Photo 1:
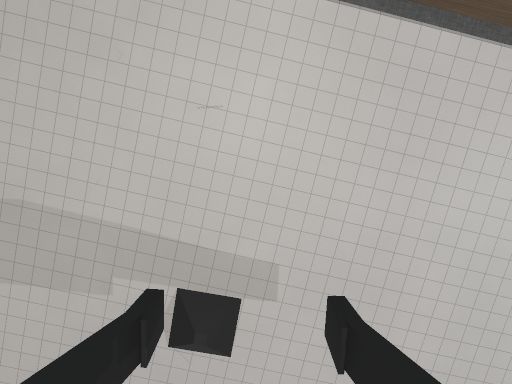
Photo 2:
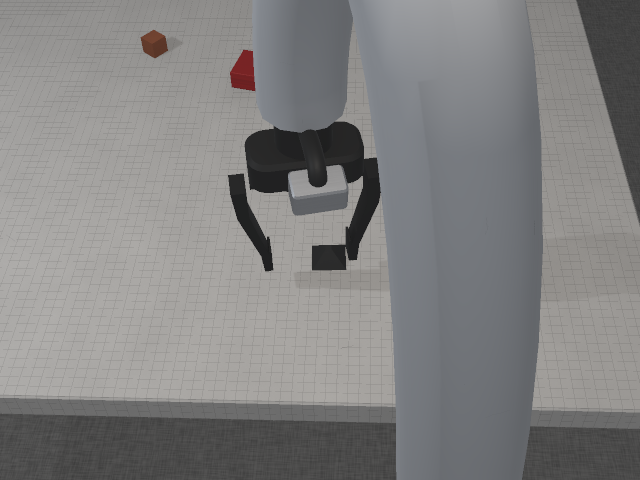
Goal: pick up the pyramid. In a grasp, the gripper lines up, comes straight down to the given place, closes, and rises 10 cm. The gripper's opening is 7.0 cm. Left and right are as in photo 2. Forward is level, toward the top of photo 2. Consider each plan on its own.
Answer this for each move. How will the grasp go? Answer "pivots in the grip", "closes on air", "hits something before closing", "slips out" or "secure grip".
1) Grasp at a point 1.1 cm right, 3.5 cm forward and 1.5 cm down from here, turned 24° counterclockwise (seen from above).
slips out
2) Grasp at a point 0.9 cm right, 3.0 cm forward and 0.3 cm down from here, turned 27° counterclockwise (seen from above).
closes on air
